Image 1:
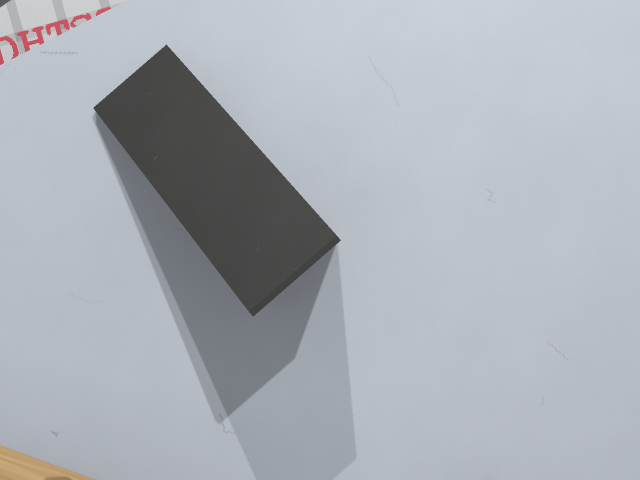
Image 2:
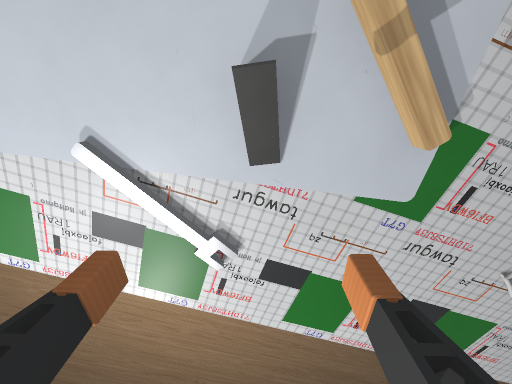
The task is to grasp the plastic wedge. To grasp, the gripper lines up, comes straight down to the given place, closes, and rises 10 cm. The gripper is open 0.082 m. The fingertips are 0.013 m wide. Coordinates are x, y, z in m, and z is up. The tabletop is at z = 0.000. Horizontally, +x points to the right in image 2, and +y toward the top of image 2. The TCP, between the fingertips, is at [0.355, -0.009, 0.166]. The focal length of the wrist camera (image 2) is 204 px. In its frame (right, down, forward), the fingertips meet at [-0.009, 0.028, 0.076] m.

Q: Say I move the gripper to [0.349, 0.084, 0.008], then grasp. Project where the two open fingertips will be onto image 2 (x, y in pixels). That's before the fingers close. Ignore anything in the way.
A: [198, 56] and [290, 55]

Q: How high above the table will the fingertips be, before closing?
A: 0.008 m

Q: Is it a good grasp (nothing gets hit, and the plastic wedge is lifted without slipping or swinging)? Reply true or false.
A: false

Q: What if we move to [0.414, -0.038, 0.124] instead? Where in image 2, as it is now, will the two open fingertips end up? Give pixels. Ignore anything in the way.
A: [272, 253] and [407, 255]

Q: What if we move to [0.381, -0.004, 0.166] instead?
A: [190, 257] and [420, 260]
